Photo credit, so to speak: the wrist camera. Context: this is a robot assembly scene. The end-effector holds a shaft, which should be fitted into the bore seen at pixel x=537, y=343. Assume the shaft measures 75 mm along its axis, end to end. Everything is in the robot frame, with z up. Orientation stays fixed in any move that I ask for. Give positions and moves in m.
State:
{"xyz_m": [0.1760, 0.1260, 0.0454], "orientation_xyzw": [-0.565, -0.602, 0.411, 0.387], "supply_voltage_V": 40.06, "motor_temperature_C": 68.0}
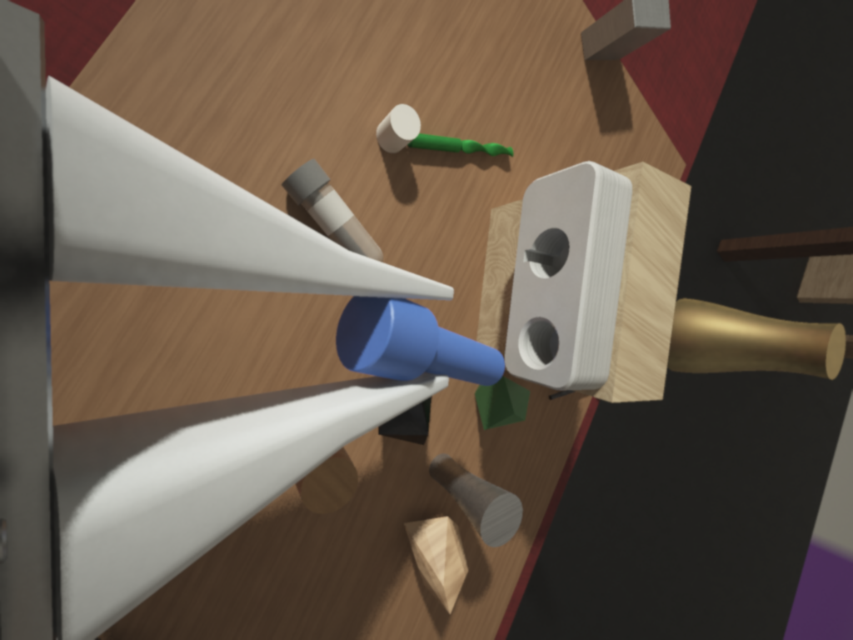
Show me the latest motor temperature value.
68.0 C
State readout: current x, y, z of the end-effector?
[0.1760, 0.1260, 0.0454]
